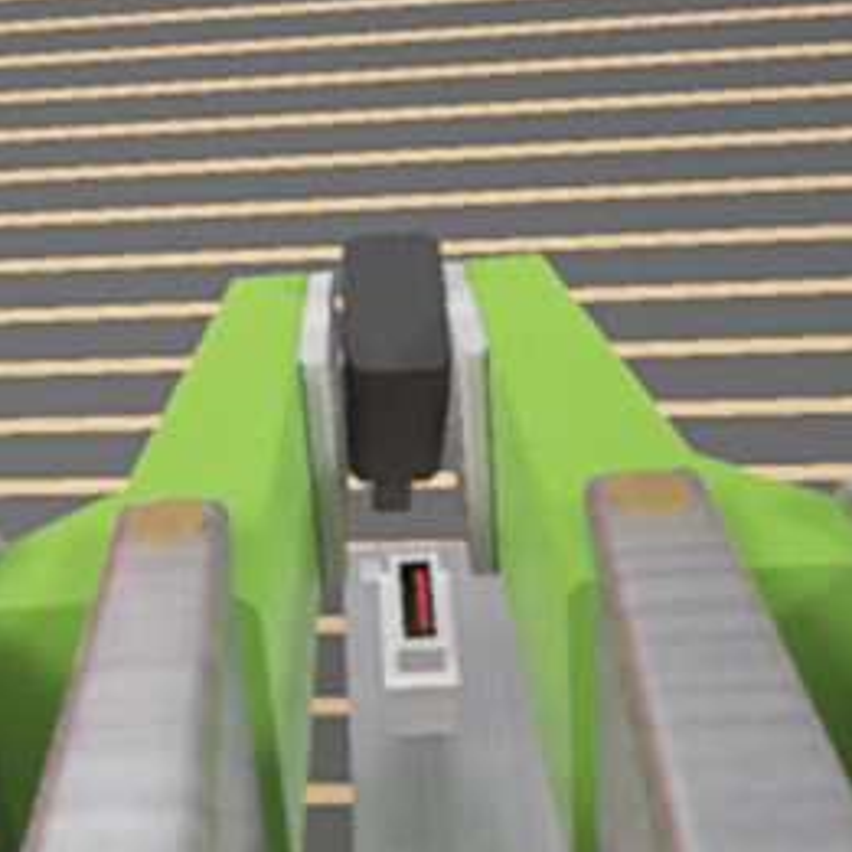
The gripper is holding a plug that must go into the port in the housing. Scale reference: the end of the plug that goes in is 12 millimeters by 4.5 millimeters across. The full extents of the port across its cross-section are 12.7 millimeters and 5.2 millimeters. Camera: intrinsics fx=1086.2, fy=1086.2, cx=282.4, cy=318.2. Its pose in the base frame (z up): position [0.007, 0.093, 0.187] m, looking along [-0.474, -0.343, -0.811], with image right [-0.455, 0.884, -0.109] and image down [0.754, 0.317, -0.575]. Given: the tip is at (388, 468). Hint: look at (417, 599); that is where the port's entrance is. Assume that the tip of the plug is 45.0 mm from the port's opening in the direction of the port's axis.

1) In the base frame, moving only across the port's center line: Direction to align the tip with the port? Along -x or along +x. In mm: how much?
-x, 1.7 mm

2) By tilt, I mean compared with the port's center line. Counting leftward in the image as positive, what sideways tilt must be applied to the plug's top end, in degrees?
3°

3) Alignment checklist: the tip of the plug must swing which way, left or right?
right

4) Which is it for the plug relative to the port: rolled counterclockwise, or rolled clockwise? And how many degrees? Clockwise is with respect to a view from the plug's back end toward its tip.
0°

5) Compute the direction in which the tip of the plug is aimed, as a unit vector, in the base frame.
[0.03, -0.04, -1.00]

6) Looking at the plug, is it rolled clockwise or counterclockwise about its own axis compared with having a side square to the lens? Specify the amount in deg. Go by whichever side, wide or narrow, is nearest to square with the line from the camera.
Counterclockwise, 6°

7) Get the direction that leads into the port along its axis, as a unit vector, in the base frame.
[0.00, 0.00, -1.00]
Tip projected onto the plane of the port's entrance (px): (397, 601)
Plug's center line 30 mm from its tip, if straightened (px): (379, 330)

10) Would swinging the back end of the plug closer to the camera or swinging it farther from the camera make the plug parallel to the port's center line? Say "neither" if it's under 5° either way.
neither
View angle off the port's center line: 21°
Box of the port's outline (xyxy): [397, 559, 437, 639]
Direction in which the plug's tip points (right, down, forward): [0.06, 0.58, 0.81]
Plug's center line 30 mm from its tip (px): (394, 328)
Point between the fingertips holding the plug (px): (392, 365)

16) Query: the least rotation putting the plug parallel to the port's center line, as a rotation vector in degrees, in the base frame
[2, 2, 0]
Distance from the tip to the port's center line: 3.1 mm
